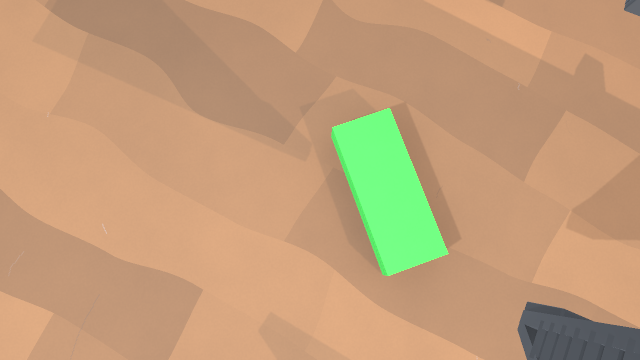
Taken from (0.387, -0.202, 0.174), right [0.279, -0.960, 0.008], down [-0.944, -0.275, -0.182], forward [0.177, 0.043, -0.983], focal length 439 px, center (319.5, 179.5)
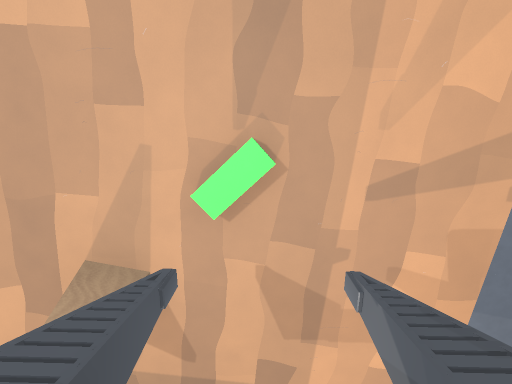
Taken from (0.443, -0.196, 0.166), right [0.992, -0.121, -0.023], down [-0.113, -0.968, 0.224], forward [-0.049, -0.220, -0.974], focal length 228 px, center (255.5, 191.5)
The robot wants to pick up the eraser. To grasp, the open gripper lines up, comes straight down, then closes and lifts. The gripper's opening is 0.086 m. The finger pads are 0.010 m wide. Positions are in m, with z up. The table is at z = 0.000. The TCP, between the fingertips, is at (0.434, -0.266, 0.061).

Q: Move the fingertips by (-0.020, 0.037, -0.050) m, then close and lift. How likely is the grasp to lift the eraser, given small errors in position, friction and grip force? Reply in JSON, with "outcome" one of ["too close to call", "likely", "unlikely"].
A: {"outcome": "too close to call"}

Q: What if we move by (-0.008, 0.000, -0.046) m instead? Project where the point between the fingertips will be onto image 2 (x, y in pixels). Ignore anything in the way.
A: (249, 241)

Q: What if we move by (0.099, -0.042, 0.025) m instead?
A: (500, 379)
